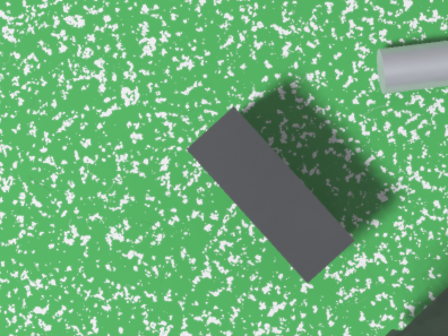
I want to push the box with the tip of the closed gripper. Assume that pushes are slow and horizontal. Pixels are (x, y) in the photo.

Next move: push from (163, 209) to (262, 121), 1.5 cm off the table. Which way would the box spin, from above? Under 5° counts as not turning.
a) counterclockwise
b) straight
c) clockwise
c
